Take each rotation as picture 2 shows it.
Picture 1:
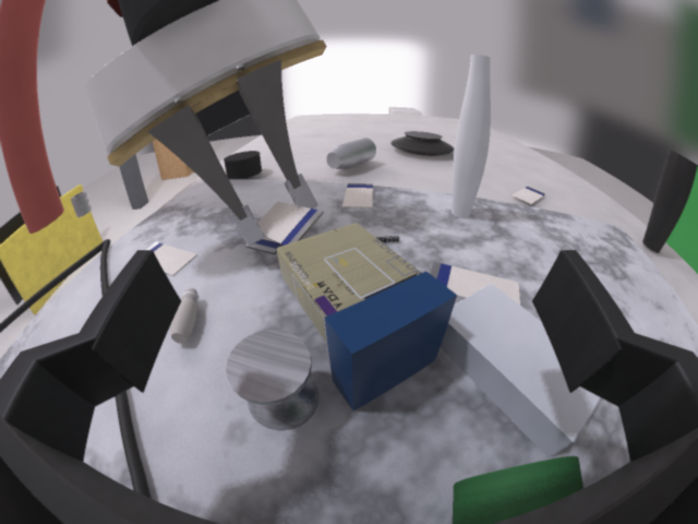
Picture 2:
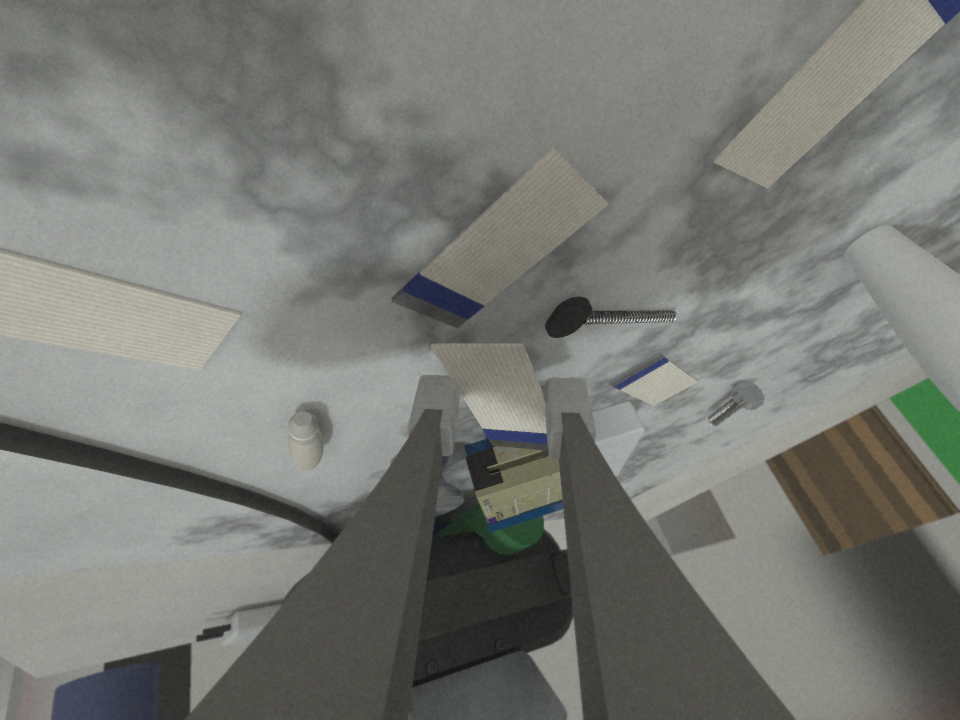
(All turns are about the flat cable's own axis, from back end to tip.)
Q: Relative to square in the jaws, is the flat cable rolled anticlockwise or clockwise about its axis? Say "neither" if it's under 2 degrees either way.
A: Clockwise
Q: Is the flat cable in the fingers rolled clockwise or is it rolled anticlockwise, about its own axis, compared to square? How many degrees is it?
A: Clockwise, 12.5 degrees
